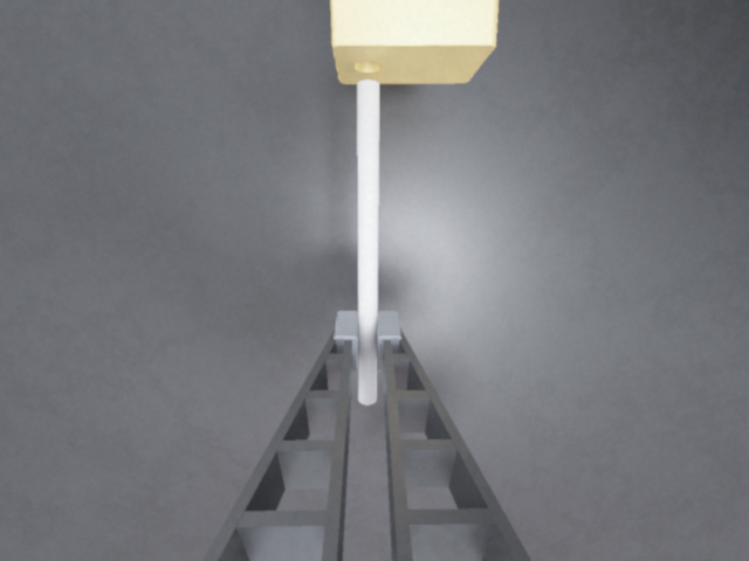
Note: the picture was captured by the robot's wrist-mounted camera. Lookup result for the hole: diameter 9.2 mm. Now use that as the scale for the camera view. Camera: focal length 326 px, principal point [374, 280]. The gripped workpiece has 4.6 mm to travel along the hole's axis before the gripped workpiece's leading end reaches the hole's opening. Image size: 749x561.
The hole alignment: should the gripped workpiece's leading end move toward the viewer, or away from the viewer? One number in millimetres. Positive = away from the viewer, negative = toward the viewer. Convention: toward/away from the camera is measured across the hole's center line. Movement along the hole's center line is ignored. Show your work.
Tip at [368, 84], hole at [368, 66]
Gap along the axis ≈ 4.6 mm
Pushed straight in, it lands at [368, 69]
Its miss has a component of 2.5 px away from the viewer
Scale that way ≈ 1.26 px/mm
Offset = 2.5 / 1.26 = 2.0 mm
Answer: -2.0

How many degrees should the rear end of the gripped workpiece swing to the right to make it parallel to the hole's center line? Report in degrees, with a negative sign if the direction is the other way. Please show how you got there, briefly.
Tip at [368, 84]
50 mm back along its center line: [368, 231]
If it were straight, that would be at [370, 231]
The difference has a component of 2.6 px to the left
At about 2.67 px/mm, that's 2.6 / 2.67 = 1.0 mm
Its rear end leans asin(1.0 / 50) = 1° that way, so its tip points to the right
Answer: 1
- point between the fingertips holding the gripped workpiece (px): [367, 327]
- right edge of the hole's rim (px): [382, 66]
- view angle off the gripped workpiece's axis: 72 degrees
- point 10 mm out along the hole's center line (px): [368, 99]
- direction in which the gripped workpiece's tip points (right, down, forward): [0.01, -0.98, -0.22]
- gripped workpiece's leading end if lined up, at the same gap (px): [368, 82]
